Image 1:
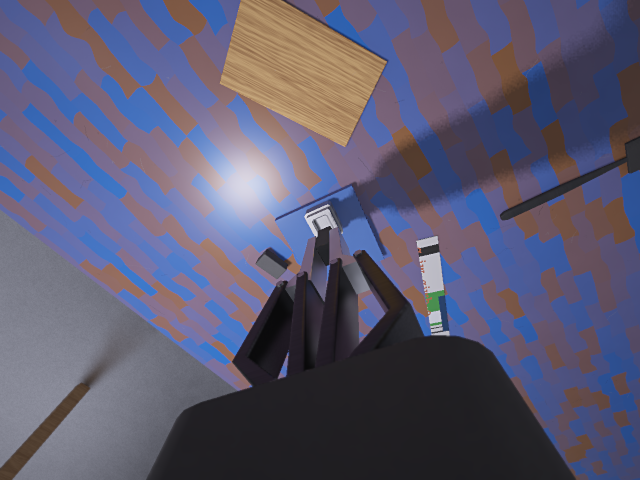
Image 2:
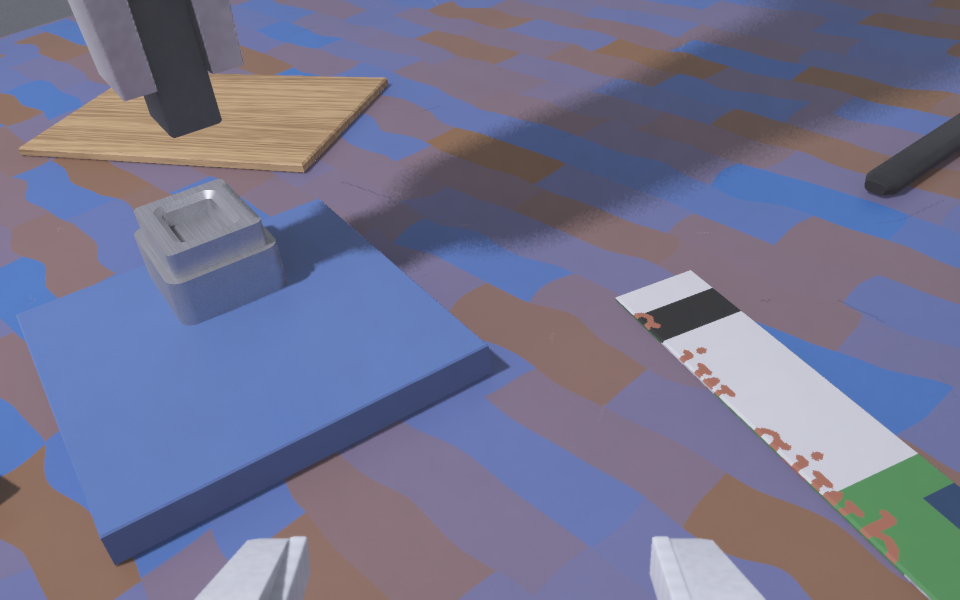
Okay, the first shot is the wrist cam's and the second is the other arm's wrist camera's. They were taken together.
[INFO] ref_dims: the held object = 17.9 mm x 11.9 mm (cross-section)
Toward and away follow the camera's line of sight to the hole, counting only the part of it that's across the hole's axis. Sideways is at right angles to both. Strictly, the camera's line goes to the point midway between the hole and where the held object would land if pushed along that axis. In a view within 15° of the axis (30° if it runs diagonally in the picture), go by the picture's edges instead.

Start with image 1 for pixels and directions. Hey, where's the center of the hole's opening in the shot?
(324, 227)

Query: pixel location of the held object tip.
(328, 236)

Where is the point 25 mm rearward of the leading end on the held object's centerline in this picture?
(328, 251)

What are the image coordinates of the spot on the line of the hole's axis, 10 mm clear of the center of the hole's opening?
(323, 231)

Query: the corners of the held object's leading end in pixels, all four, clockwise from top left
(318, 231), (330, 225), (338, 242), (326, 247)

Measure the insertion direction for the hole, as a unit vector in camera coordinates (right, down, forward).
[0.03, -0.44, 0.90]

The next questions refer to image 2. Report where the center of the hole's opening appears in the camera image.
(195, 214)

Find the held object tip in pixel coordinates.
(186, 119)

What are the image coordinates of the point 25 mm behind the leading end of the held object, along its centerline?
(150, 9)

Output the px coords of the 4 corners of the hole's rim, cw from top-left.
(158, 209), (208, 191), (234, 220), (181, 240)

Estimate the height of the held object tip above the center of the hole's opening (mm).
23.5 mm

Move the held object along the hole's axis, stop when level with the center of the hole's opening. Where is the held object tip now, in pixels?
(214, 208)

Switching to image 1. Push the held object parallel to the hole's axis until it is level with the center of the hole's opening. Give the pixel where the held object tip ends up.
(328, 225)

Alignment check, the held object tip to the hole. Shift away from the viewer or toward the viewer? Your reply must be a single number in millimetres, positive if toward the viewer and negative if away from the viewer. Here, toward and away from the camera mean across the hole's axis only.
-2.0

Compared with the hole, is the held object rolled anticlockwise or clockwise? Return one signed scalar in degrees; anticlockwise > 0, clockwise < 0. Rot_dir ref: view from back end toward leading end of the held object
0

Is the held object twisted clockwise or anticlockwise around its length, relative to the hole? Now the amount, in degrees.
0 degrees

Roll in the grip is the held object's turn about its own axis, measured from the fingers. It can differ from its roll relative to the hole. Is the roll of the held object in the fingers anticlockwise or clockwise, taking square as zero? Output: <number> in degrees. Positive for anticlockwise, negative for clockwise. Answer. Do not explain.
0
